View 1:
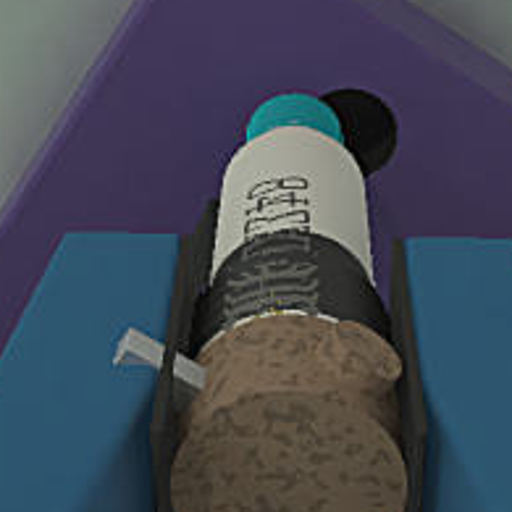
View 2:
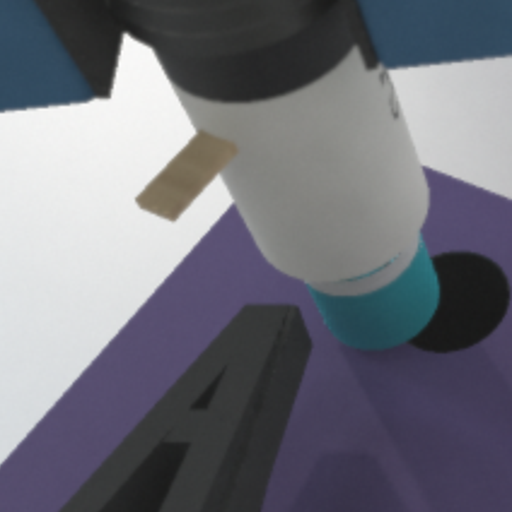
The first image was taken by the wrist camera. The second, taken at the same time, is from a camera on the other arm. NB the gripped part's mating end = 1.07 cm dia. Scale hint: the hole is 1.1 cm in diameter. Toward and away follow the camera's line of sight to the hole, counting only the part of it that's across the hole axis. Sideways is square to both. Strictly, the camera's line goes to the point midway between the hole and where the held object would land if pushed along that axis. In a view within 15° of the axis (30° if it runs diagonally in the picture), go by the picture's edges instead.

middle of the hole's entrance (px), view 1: (348, 135)
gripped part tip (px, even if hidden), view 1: (294, 136)
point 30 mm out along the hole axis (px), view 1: (358, 260)
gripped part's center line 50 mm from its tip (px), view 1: (290, 382)
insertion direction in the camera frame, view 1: [-0.02, -0.45, 0.89]
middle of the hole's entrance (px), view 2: (450, 300)
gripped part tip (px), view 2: (383, 302)
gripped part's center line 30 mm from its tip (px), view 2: (293, 95)
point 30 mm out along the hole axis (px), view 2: (377, 95)
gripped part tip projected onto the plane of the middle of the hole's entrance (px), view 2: (385, 307)
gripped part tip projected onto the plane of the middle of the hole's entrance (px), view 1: (294, 133)
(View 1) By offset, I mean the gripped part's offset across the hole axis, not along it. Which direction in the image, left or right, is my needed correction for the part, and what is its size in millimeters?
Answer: Right, 6.1 mm
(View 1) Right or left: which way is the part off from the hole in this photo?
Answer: It's off to the left.
